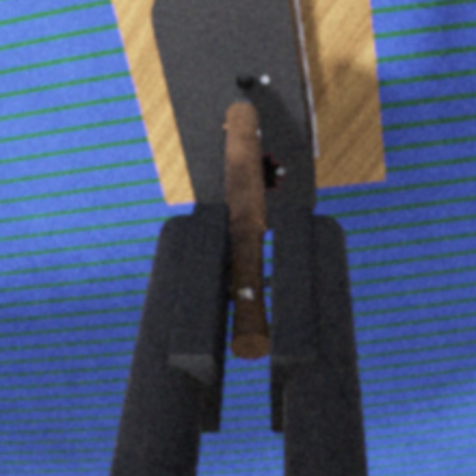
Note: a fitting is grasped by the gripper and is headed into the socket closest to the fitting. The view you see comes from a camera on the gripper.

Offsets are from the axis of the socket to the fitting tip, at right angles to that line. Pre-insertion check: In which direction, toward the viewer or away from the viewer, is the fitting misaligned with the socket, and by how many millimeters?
Toward the viewer, 3 mm

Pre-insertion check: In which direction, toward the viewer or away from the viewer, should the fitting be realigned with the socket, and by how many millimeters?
Away from the viewer, 3 mm

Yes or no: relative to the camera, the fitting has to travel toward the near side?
No

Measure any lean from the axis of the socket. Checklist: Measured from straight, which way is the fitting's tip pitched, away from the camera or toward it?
The tip is pitched 4° toward the camera.

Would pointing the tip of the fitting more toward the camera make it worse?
Yes

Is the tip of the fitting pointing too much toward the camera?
Yes

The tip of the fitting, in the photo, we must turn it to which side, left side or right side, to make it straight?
right

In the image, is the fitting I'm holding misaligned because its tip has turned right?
No
